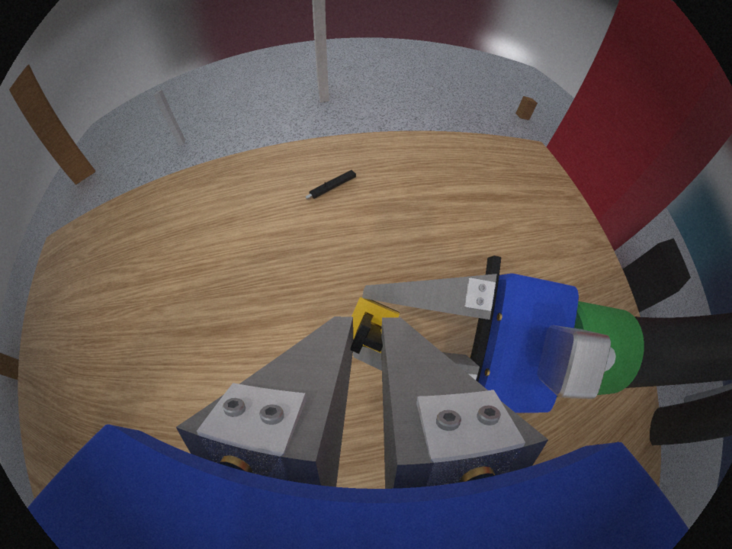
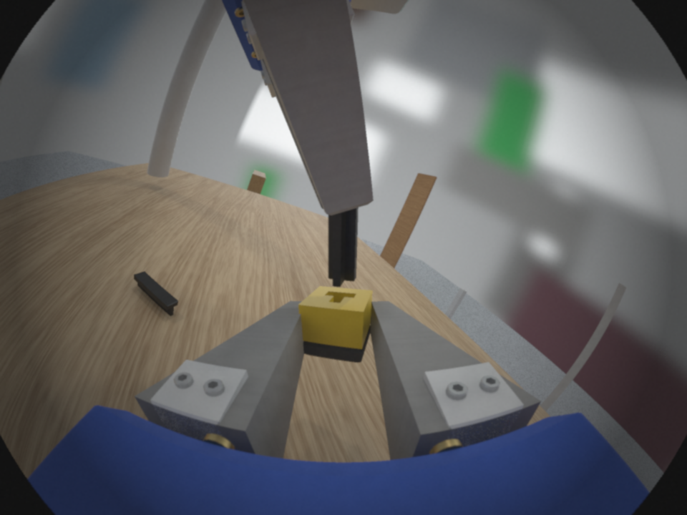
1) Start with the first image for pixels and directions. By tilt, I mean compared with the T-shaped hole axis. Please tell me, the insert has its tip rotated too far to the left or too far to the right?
Too far to the left.

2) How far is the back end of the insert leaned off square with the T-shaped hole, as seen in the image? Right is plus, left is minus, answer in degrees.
6°
